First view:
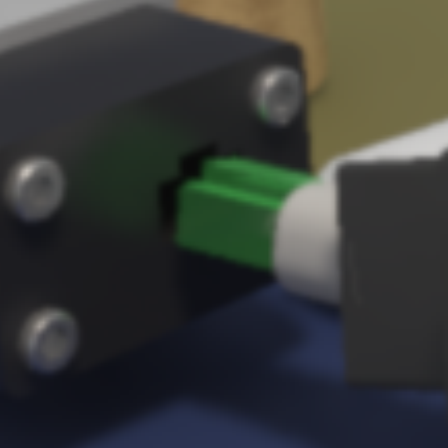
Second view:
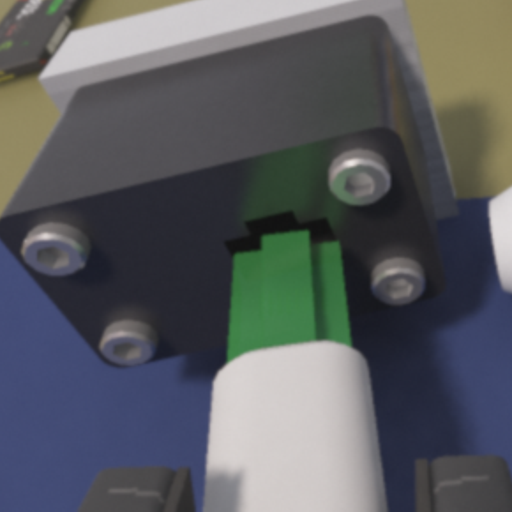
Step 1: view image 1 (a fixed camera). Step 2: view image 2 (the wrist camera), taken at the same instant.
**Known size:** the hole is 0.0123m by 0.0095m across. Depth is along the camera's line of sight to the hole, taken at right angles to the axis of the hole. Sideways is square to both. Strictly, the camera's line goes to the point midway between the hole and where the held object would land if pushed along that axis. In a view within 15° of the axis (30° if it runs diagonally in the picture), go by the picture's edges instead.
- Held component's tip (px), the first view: [213, 208]
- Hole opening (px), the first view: [201, 197]
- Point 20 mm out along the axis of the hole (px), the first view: [325, 238]
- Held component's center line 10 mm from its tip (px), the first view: [281, 225]
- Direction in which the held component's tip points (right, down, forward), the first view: [-0.81, -0.10, 0.57]
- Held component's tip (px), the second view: [289, 266]
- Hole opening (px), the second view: [285, 250]
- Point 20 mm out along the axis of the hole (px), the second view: [269, 414]
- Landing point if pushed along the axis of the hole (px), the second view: [290, 256]
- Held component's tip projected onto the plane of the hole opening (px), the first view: [204, 205]
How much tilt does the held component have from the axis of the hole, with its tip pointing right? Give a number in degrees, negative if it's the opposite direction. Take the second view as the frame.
-5
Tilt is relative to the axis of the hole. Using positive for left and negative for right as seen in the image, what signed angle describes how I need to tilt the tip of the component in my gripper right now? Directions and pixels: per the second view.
-5°
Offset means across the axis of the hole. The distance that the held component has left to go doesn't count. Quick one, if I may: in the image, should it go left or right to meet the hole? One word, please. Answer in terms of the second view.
left
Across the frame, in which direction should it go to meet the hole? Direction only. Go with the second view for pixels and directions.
left
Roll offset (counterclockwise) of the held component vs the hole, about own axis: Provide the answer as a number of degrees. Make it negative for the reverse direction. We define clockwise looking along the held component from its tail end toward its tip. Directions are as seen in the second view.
-14
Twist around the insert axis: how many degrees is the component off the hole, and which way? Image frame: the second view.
14°, clockwise
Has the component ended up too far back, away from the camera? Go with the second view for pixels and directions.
Yes
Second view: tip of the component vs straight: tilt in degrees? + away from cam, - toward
+2°
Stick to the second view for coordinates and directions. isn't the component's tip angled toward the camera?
no
